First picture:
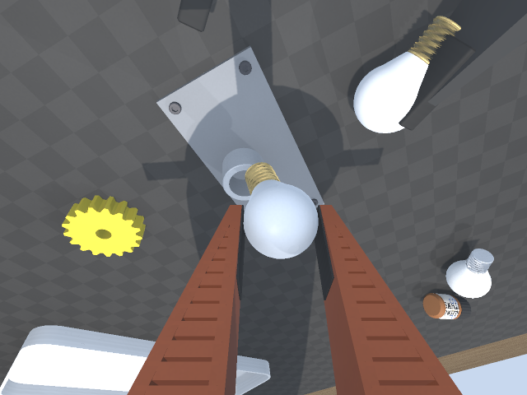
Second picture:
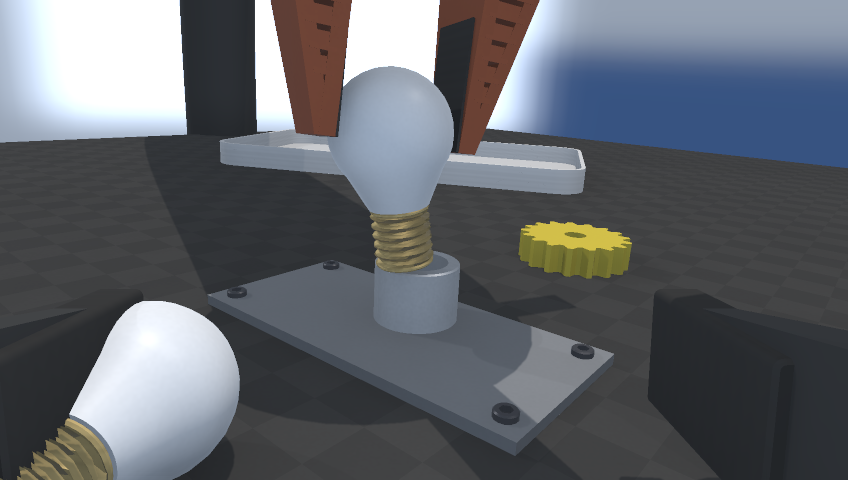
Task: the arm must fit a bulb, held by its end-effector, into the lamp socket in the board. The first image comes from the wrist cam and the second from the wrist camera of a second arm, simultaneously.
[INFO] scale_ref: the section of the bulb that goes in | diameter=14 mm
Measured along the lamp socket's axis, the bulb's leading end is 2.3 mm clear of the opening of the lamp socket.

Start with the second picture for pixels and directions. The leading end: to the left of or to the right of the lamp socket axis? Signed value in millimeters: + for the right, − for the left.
-3
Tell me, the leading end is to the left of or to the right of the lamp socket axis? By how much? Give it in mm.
left, 3 mm
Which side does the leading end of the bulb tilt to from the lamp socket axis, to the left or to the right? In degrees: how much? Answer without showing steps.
right, 8°
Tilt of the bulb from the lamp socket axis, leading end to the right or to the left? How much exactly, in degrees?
right, 8°
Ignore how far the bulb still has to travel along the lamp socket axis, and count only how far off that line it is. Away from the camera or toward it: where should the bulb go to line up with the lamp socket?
Away from it
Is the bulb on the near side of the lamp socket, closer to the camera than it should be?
Yes
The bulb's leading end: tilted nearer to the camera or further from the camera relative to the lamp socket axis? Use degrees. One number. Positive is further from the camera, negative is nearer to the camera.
3
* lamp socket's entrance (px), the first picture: (245, 183)
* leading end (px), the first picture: (259, 174)
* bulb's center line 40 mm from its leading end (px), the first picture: (288, 239)
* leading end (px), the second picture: (405, 262)
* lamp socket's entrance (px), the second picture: (417, 261)
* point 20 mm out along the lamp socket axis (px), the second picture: (421, 182)
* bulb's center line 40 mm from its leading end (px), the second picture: (386, 88)
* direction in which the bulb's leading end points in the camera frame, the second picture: [0.09, 0.94, 0.33]
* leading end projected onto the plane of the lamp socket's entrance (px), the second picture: (404, 271)
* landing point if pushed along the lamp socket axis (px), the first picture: (258, 171)
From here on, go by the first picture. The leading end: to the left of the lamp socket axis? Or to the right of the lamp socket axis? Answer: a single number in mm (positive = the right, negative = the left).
7
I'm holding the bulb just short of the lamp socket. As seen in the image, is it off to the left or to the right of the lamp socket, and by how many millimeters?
To the right, 7 mm
